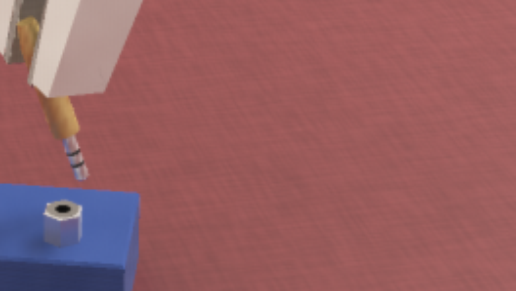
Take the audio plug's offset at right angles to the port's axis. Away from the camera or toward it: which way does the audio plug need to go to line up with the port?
toward
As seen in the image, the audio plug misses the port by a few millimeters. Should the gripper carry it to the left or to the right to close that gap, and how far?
To the left, 4.9 mm
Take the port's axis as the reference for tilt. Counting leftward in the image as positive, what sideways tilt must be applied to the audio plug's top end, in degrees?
-18°
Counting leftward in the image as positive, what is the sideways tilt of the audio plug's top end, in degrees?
18°
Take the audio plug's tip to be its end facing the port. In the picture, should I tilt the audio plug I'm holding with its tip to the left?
Yes
